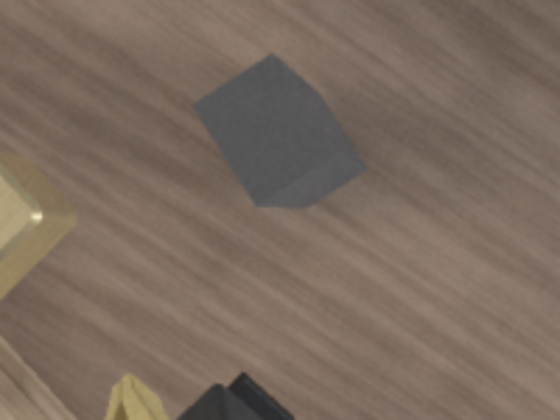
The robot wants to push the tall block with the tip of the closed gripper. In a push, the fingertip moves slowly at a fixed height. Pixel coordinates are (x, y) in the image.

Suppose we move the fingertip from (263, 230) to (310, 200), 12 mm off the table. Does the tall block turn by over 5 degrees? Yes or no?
Yes
